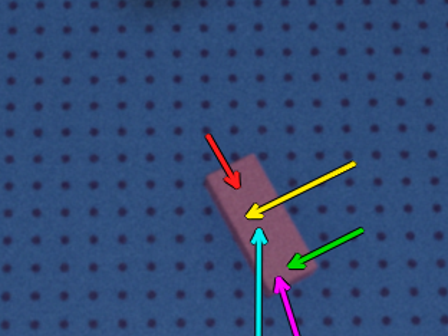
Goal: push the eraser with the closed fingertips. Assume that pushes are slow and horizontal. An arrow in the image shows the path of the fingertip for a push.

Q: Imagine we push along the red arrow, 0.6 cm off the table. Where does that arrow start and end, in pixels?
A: From [208, 136] to [237, 186]

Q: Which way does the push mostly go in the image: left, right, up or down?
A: down

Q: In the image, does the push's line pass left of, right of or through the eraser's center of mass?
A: Through it

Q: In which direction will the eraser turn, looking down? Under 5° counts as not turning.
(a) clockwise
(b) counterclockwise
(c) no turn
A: c
